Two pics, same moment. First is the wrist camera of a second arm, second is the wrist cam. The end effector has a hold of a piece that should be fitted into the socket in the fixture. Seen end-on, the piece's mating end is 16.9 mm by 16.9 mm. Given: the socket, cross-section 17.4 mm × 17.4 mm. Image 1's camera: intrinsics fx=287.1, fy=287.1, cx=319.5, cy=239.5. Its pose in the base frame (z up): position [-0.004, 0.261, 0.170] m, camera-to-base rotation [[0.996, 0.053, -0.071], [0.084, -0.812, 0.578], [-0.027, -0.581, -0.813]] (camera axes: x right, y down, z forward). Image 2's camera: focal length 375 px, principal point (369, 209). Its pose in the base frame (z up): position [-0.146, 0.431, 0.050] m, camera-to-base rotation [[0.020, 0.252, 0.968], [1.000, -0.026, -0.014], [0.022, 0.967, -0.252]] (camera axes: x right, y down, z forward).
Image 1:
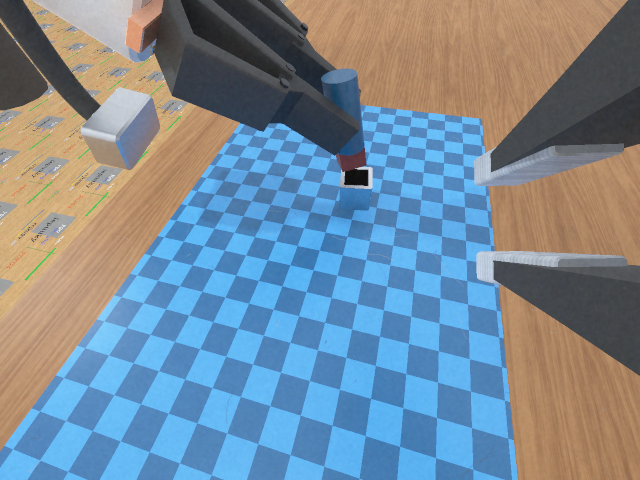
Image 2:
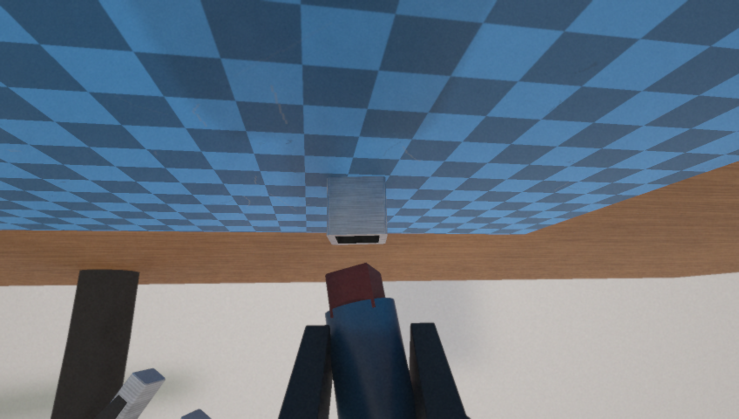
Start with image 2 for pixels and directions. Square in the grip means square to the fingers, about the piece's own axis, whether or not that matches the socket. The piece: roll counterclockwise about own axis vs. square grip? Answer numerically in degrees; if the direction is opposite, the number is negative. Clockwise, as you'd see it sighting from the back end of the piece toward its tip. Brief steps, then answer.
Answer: Across its tip, its midline runs from (334, 277) to (372, 267)
Square in the fingers, that would run from (333, 276) to (374, 269)
So it's rolled about 19° counterclockwise
=> 19
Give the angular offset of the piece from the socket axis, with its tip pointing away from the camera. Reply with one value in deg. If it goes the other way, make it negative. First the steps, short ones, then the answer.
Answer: If it were straight, the piece would be seen about 85° from end-on
It's seen about 74° from end-on
Its back end leans 85 - 74 = 11° closer to the camera, so its tip points farther from the camera
=> 11
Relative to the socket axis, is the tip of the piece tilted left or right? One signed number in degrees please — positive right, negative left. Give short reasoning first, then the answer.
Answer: Tip at (353, 272)
30 mm back along its center line: (367, 354)
If it were straight, that would be at (354, 355)
The difference has a component of 12.4 px right
At about 2.77 px/mm, that's 12.4 / 2.77 = 4.5 mm
Its back end leans asin(4.5 / 30) = 9° that way, so its tip points left
=> -9
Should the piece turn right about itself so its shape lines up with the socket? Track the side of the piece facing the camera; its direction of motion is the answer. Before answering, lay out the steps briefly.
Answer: Across its tip, its midline runs from (334, 277) to (372, 267)
Matched to the socket, that would run from (333, 276) to (374, 269)
So it's rolled about 18° left
=> Yes
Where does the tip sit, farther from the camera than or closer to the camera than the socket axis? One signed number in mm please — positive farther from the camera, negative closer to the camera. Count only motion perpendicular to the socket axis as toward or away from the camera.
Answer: -4.6
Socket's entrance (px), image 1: (356, 177)
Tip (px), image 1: (351, 163)
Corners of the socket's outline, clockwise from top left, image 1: (345, 168), (368, 169), (368, 186), (344, 184)
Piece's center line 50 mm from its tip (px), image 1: (340, 87)
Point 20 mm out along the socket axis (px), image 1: (358, 154)
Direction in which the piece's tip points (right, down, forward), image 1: [0.20, 0.70, 0.68]
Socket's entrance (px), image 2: (357, 239)
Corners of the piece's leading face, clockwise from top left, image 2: (326, 273), (366, 262), (379, 271), (342, 281)
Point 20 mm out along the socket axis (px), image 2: (358, 289)
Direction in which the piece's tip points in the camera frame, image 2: [-0.18, -0.89, 0.43]
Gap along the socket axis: 13.7 mm
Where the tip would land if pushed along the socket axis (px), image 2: (353, 237)
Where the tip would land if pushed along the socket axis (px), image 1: (350, 178)
